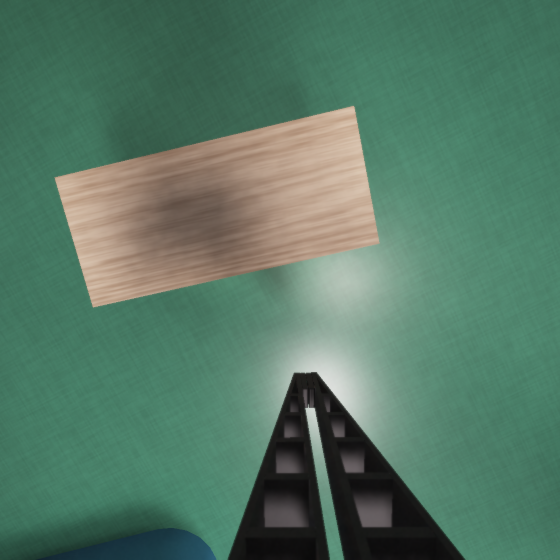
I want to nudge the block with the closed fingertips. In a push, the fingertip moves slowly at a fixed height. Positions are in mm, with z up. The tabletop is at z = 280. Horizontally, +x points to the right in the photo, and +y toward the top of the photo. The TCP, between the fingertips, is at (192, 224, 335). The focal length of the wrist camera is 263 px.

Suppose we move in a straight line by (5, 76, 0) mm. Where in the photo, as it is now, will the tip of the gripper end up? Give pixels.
(318, 212)

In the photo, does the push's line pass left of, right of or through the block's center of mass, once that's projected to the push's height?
Right of it

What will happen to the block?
It slides, and turns counterclockwise by about 20° (seen from above).

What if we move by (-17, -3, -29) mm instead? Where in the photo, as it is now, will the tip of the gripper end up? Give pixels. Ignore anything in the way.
(270, 362)

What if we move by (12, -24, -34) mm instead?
(320, 391)

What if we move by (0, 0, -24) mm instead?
(301, 360)

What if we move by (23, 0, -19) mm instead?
(345, 364)

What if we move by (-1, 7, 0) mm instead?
(303, 366)

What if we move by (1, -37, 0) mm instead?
(306, 456)

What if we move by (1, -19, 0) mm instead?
(306, 420)

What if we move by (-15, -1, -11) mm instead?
(273, 372)
